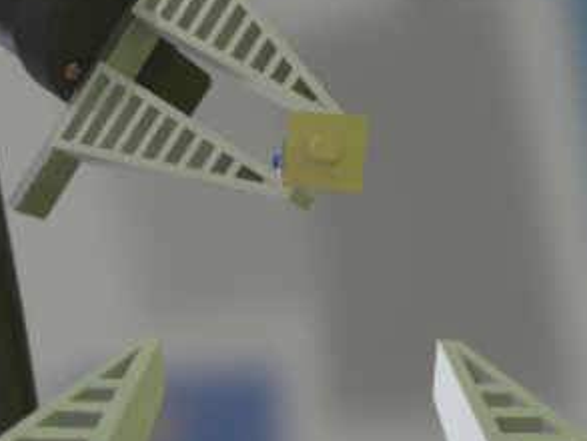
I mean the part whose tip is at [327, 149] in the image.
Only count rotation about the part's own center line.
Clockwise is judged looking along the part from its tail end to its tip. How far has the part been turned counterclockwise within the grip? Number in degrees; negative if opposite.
-29
